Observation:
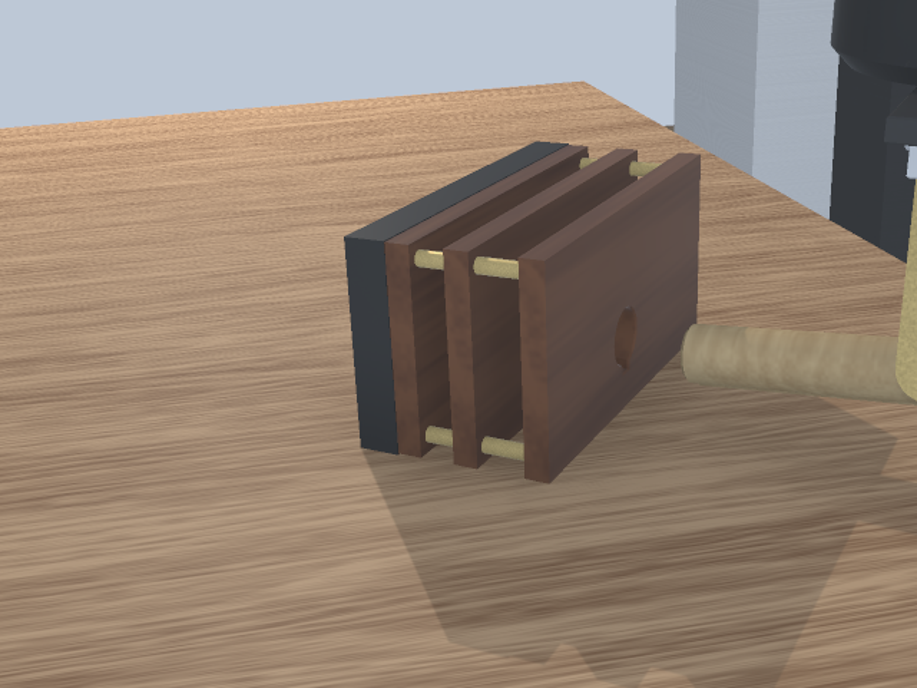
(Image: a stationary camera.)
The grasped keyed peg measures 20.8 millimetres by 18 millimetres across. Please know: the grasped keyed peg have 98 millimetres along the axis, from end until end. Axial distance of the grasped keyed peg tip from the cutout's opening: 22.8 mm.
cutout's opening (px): [625, 336]
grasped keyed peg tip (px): [690, 352]
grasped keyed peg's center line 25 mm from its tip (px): [770, 359]
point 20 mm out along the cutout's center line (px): [687, 345]
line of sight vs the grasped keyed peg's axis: 69.0 degrees
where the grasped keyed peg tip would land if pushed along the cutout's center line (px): [619, 342]
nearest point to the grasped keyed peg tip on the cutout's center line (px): [695, 346]

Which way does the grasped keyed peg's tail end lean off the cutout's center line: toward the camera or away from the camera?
toward

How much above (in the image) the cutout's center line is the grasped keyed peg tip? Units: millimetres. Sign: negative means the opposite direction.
-2.2

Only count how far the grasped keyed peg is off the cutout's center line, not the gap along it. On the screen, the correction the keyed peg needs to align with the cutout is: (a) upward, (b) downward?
(a) upward

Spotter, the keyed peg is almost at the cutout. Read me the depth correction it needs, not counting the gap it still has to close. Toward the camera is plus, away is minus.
-4.8 mm

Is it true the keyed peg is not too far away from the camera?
Yes

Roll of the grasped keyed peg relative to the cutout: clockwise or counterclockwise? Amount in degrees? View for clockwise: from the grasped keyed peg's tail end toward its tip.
counterclockwise, 26.0 degrees

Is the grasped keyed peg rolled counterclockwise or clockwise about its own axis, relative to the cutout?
counterclockwise
